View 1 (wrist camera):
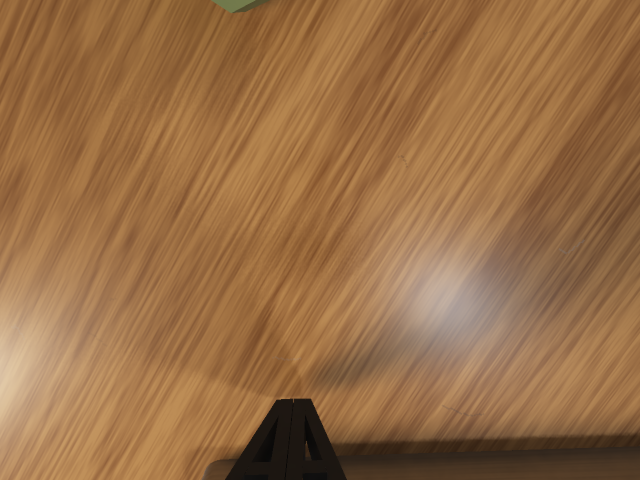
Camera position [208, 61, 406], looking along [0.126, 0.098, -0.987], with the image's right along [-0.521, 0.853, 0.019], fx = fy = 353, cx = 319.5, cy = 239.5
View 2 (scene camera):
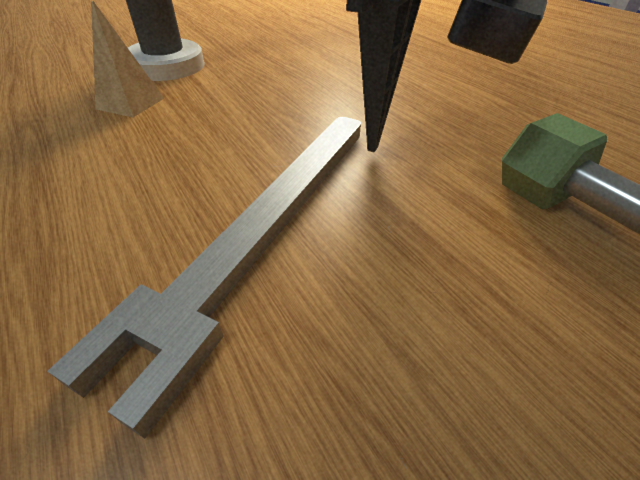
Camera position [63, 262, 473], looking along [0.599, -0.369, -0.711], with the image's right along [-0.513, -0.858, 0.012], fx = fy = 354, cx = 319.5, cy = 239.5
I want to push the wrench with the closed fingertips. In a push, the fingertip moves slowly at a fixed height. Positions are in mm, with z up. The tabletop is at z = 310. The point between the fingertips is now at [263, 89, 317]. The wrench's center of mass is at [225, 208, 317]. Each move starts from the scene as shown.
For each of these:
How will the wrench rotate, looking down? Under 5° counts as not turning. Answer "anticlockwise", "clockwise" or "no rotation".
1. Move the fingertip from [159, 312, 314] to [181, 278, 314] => no rotation
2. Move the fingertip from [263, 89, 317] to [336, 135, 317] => anticlockwise
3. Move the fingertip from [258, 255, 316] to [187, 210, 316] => anticlockwise
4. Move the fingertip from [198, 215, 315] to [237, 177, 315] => no rotation
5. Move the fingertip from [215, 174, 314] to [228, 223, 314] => no rotation
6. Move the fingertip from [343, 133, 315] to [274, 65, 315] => clockwise
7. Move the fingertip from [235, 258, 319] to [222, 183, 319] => no rotation
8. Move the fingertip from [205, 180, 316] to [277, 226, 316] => anticlockwise
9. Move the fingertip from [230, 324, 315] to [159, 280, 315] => anticlockwise
